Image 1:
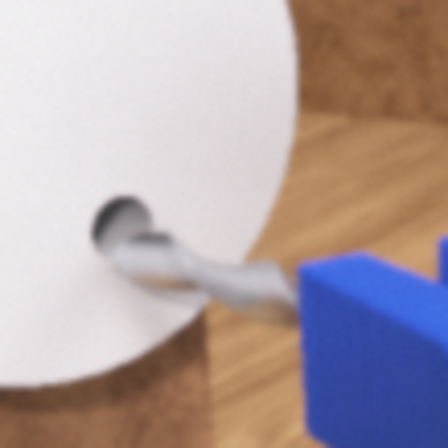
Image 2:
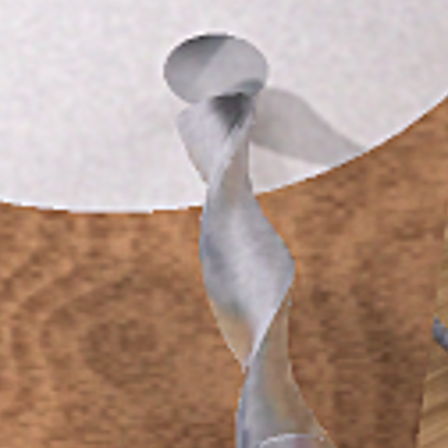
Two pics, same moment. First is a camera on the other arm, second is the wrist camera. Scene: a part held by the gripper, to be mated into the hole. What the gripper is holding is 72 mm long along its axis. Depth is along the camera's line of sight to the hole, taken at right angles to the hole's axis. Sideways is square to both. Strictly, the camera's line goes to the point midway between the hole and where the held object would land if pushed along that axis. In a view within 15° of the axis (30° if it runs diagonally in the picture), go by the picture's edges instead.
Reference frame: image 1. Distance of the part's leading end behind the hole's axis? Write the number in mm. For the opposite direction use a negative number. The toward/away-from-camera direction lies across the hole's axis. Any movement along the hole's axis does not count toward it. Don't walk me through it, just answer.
1.2
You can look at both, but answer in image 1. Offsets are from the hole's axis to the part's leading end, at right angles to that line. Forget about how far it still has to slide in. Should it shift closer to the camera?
Yes
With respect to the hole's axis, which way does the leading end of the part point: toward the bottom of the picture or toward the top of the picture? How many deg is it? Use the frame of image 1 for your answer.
5° down
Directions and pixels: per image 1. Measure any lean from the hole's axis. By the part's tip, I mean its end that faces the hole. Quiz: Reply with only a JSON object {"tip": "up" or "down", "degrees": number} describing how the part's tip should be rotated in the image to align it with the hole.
{"tip": "up", "degrees": 5}
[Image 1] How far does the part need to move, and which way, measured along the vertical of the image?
2.0 mm toward the top
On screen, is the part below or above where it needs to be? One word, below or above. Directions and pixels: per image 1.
below
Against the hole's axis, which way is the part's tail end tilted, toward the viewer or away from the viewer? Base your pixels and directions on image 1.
away
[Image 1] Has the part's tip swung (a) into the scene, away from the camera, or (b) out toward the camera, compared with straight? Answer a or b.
b
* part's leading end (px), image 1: [133, 249]
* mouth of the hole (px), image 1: [122, 229]
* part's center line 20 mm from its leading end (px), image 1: [226, 279]
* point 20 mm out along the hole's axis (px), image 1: [195, 262]
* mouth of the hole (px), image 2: [216, 72]
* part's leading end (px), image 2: [216, 110]
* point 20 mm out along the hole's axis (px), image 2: [215, 229]
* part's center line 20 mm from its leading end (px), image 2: [248, 268]
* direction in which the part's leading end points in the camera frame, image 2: [-0.20, -0.68, 0.70]
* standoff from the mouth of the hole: 3.0 mm
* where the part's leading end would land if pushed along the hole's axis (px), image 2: [216, 88]
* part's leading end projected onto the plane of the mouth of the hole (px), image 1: [123, 244]
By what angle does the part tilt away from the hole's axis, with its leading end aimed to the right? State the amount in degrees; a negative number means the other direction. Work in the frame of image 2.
-9
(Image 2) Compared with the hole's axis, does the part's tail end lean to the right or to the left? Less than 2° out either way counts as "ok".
right
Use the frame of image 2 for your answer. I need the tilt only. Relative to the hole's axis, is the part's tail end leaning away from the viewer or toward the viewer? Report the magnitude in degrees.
1° toward
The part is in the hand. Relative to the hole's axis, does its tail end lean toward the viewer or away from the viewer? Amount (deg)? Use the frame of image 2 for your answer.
1° toward
